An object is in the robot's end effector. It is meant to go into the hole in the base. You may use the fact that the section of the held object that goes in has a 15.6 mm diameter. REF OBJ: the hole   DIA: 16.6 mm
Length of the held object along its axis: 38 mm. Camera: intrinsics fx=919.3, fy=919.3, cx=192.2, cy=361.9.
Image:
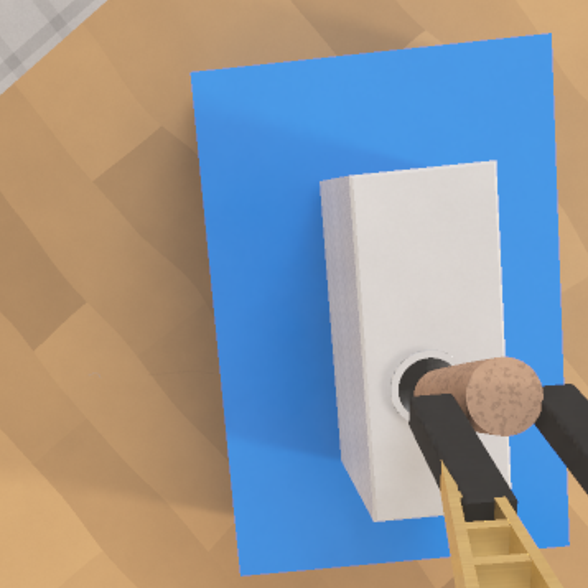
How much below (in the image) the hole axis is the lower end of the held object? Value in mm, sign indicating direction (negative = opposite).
0

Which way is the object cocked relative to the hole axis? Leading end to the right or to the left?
Left

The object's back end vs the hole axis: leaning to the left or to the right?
Right

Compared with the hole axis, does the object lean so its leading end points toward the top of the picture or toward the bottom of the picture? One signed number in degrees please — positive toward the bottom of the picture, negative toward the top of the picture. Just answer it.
12
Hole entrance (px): [430, 388]
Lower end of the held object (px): [441, 397]
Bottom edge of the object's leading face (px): [441, 424]
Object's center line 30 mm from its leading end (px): [488, 396]
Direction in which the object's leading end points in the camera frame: [-0.08, 0.04, 1.00]
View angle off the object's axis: 19°
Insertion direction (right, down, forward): [0.01, -0.17, 0.99]
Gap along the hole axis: 11 mm
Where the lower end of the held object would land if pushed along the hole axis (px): [430, 388]
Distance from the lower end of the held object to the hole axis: 0 mm
